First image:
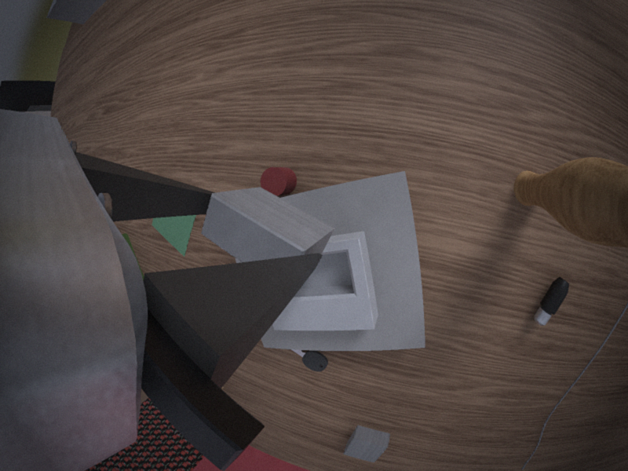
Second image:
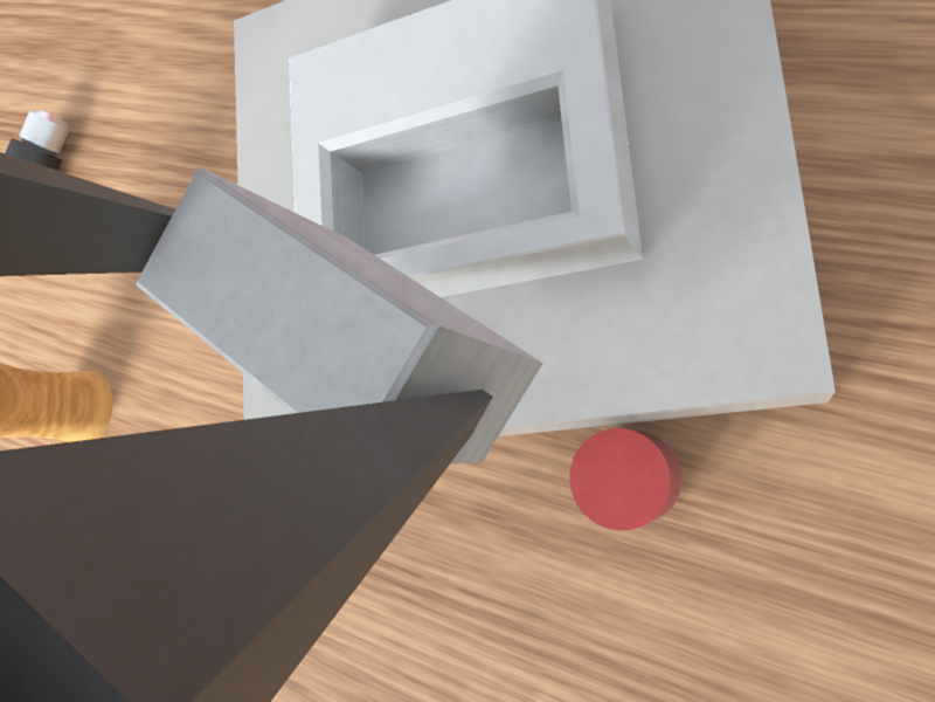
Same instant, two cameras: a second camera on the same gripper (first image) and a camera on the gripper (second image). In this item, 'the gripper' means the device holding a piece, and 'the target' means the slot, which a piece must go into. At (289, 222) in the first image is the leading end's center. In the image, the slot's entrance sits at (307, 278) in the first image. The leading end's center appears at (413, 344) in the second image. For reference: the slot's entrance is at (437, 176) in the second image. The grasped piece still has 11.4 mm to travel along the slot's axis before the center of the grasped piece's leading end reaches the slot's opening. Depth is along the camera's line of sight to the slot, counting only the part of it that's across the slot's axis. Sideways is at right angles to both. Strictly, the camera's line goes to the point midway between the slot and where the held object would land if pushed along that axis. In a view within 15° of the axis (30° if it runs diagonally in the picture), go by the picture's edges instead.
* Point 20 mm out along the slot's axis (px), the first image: (294, 291)
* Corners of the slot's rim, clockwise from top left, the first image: (265, 262), (345, 252), (353, 294), (276, 299)
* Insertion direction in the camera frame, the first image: [0.34, -0.24, 0.91]
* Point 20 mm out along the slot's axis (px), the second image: (391, 139)
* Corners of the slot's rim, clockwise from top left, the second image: (325, 148), (555, 81), (568, 208), (330, 261)
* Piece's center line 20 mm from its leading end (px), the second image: (357, 328)
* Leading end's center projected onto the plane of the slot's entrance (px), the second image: (439, 352)
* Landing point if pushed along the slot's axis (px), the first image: (297, 219)
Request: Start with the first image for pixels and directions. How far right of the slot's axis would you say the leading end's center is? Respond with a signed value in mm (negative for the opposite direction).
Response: -6.4
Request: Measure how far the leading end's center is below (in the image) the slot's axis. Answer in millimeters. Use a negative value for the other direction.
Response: -37.5
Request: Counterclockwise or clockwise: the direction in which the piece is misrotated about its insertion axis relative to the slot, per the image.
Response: clockwise
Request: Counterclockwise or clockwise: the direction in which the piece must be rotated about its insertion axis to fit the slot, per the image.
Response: counterclockwise
